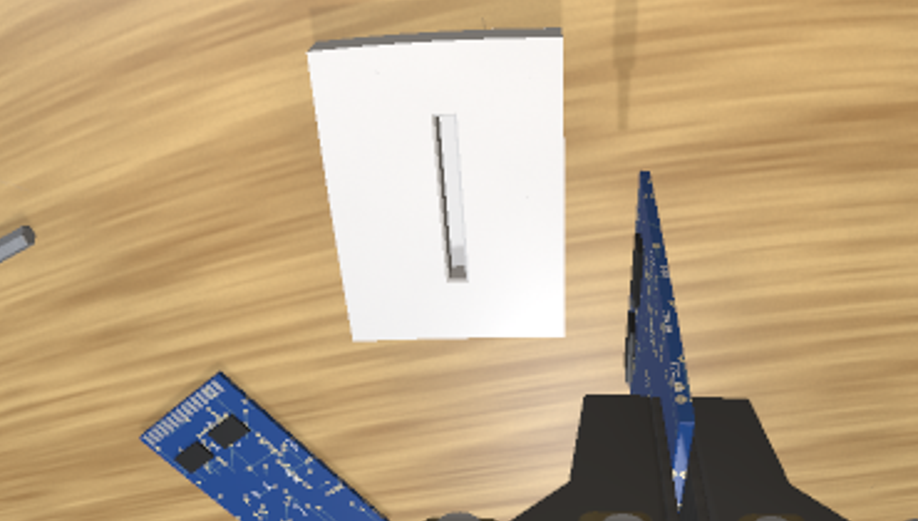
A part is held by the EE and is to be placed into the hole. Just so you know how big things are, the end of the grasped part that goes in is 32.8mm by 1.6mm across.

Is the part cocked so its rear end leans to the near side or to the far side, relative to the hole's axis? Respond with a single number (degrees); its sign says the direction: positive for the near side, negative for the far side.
-1
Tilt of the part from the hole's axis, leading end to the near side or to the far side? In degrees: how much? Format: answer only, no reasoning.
near side, 1 degree
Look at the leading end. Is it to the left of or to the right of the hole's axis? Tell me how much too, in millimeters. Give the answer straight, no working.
right, 32.8 mm
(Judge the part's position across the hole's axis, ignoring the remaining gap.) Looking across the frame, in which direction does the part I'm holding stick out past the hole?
To the right.
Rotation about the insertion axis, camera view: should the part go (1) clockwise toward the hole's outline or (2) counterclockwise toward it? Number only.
2
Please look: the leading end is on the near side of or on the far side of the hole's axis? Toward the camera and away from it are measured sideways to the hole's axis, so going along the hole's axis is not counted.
near side
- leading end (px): [637, 260]
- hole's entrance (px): [451, 202]
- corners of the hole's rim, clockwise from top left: [434, 117], [453, 116], [466, 280], [449, 280]
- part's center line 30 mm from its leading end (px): [650, 369]
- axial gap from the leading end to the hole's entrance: 24.3 mm
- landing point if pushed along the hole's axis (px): [627, 199]
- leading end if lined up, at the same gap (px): [437, 263]
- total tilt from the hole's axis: 1 degree
